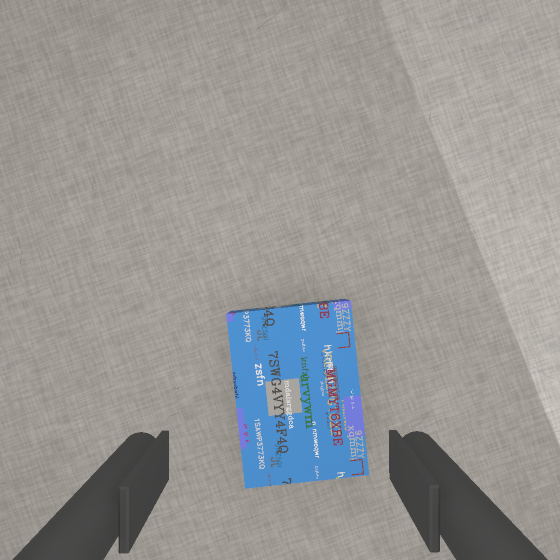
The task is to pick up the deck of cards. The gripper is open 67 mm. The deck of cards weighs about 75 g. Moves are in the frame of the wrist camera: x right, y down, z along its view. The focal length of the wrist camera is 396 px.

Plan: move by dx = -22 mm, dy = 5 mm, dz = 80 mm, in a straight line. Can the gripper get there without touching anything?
No.

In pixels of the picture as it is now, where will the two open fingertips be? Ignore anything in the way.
(169, 394) and (301, 394)

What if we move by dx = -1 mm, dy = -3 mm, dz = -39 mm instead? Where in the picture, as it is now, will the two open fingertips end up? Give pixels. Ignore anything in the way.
(114, 522) and (437, 521)

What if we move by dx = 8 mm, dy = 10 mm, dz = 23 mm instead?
(210, 453) and (394, 452)

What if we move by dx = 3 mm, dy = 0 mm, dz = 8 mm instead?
(185, 443) and (390, 443)

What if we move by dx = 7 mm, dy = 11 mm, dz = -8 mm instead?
(187, 506) and (422, 505)

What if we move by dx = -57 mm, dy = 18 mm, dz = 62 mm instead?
(83, 434) and (228, 433)

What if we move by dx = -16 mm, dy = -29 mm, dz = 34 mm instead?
(151, 341) and (322, 341)

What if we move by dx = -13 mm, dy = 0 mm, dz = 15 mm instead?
(144, 435) and (339, 435)
